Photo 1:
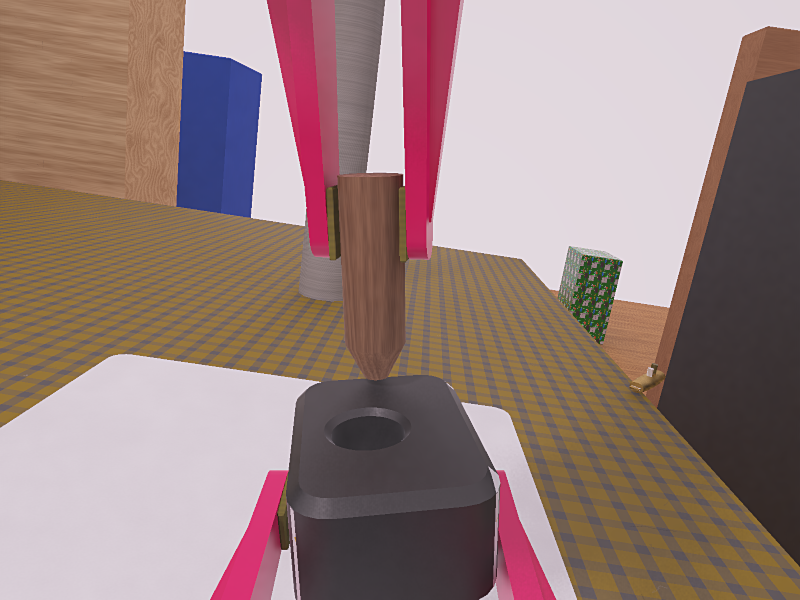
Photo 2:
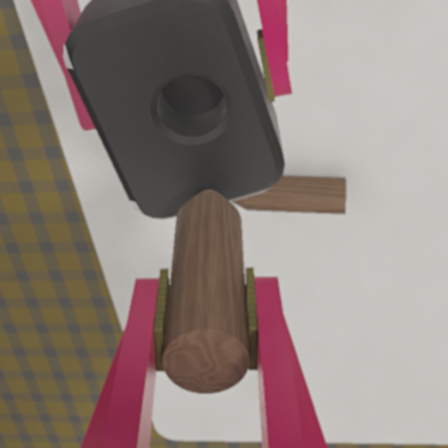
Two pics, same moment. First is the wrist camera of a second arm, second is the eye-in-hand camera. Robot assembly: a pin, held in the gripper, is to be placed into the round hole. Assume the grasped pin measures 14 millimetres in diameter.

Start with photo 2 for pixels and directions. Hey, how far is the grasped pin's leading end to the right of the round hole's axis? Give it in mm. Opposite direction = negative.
4.7

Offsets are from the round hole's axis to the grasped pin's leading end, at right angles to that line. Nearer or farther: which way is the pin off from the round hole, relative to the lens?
Farther

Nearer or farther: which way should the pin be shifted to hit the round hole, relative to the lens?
Nearer

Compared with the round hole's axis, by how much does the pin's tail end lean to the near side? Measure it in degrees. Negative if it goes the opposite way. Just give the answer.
0
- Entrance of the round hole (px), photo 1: (367, 427)
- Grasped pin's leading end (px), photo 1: (376, 375)
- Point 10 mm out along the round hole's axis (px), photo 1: (366, 380)
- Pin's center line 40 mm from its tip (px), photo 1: (371, 202)
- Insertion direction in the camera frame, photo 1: [0.02, 0.96, 0.28]
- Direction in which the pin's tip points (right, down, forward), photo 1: [0.02, 0.96, 0.28]
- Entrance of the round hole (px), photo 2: (191, 109)
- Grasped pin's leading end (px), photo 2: (209, 200)
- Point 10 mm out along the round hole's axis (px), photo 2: (189, 131)
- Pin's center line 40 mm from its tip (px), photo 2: (206, 335)
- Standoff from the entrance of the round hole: 1.4 mm
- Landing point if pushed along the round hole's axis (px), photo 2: (209, 197)
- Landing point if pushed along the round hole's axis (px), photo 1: (376, 380)
